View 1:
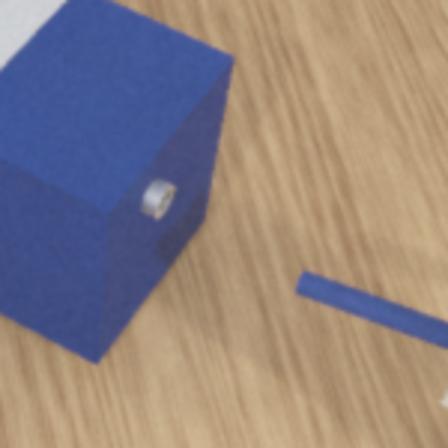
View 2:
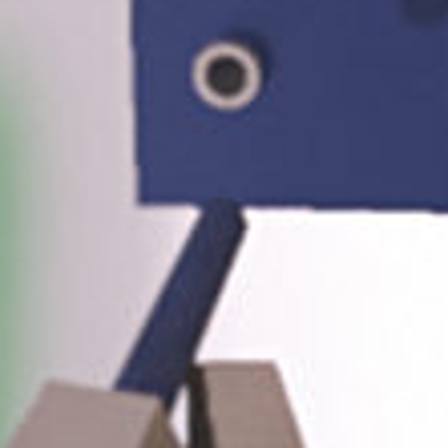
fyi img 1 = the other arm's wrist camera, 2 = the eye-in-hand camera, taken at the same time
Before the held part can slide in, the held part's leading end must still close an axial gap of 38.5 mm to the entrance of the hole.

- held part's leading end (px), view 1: [300, 282]
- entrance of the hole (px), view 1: [164, 202]
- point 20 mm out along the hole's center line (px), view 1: [237, 237]
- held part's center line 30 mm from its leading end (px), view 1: [421, 326]
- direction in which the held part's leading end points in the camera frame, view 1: [-0.86, -0.37, 0.35]
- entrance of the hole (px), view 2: [226, 76]
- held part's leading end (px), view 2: [223, 222]
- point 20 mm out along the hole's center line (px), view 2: [220, 134]
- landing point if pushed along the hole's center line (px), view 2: [234, 94]
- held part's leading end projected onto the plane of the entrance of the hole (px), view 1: [159, 211]

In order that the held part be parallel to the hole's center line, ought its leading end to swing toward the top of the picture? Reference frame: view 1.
yes

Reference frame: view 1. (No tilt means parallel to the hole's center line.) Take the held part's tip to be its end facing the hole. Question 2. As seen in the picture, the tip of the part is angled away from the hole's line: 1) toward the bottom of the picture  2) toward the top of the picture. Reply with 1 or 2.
1

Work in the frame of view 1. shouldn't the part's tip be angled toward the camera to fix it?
yes

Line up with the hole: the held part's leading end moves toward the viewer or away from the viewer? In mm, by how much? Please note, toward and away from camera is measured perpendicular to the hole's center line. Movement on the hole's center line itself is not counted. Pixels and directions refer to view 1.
away, 0.7 mm
